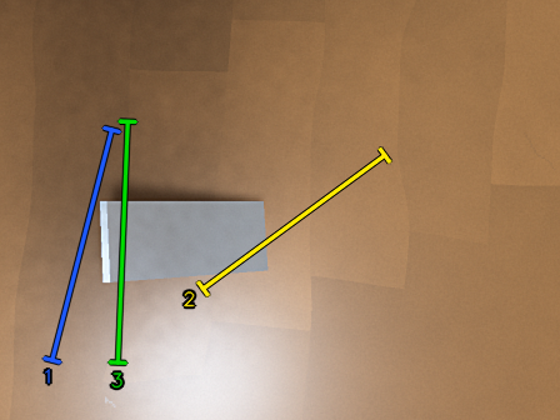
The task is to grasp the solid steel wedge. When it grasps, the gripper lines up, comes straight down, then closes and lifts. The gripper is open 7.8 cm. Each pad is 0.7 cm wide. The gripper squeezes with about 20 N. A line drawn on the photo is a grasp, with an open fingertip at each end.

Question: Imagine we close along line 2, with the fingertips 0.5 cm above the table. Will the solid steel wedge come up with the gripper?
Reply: No
